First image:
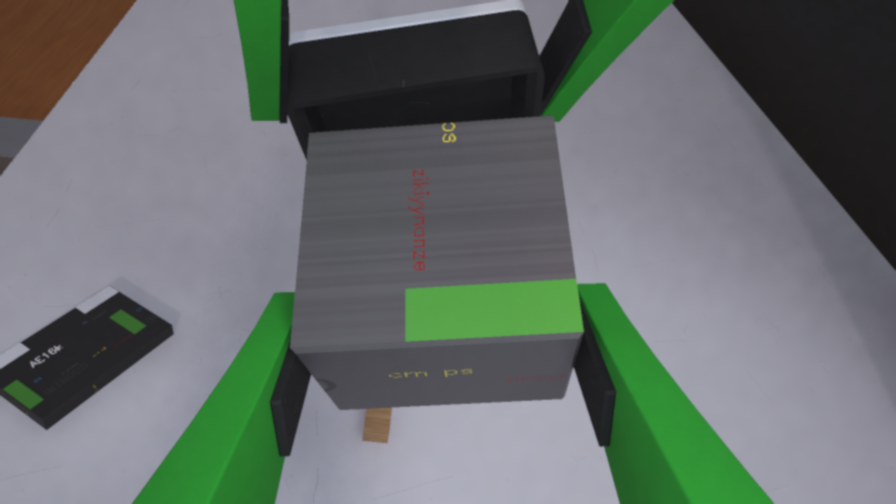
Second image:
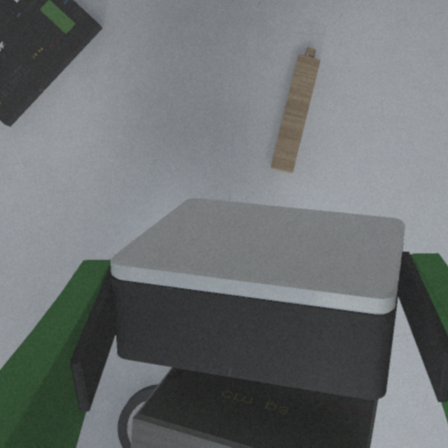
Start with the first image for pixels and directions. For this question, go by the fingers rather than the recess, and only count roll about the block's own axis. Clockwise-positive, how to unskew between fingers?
+4°
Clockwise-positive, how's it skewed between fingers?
-4°
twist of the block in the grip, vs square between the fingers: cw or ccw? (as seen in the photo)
ccw
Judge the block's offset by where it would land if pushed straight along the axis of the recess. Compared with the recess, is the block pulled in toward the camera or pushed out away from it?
Pulled in
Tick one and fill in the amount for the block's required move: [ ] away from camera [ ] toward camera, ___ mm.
Away from camera, 8.2 mm
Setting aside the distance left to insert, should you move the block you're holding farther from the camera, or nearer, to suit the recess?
Farther
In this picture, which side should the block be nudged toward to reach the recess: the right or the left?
It should be nudged toward the left.
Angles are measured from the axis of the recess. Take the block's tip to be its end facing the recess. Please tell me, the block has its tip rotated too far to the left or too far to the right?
Too far to the right.
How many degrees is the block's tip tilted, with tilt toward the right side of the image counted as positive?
6°
